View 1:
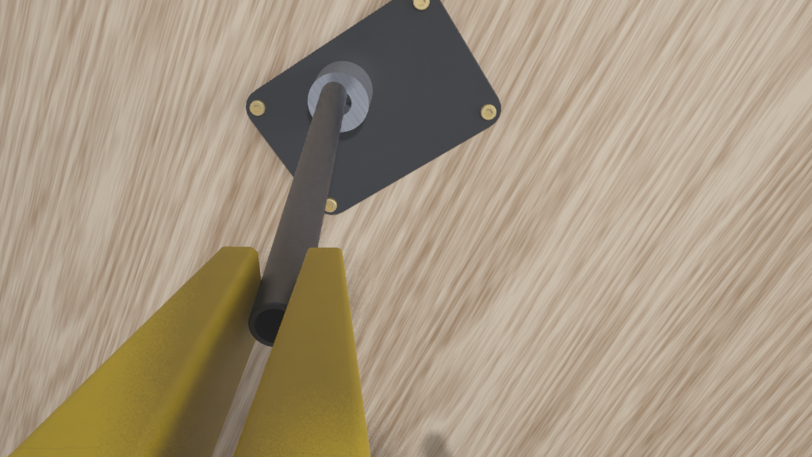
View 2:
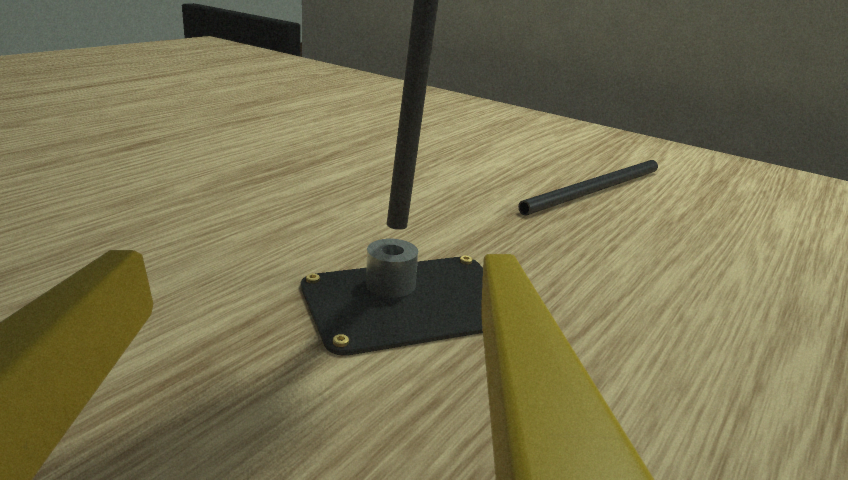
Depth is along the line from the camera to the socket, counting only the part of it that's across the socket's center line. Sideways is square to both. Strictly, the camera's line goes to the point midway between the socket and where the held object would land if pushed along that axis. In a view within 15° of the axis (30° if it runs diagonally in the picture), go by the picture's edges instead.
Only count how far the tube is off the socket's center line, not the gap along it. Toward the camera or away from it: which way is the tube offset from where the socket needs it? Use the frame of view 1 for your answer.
Toward
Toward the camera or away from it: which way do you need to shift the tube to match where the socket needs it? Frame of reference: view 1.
Away
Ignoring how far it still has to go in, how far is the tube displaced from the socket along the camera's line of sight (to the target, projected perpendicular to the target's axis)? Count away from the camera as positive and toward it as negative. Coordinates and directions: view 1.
-5 mm
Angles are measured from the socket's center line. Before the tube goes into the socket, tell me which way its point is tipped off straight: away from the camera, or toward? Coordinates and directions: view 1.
Away
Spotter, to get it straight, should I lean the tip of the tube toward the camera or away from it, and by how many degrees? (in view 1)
Toward the camera, 1.8°
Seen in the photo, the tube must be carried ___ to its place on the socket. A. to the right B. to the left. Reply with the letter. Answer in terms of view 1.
A
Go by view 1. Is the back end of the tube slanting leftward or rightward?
It slants rightward.
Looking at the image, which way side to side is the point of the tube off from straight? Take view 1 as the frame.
Left
